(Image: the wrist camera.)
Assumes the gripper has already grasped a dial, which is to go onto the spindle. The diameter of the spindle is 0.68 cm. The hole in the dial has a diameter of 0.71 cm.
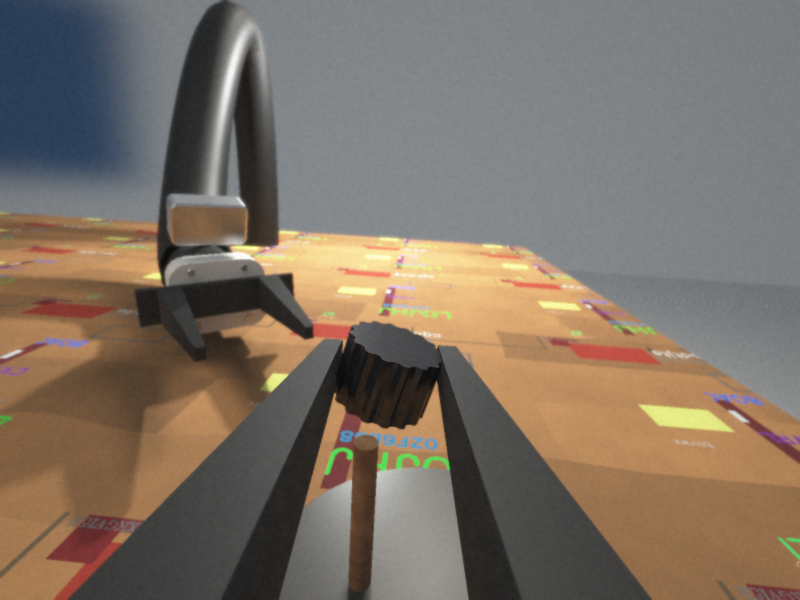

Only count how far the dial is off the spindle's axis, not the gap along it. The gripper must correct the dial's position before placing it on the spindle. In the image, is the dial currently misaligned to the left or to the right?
To the right

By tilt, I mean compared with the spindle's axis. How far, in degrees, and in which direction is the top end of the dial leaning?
14.6° to the right

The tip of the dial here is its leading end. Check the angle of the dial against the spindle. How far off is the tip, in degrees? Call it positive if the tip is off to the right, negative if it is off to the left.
-14.6°

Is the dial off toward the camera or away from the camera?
away from the camera

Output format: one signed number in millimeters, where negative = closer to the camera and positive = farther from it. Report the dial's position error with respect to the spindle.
3.3

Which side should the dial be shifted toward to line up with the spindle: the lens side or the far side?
the lens side
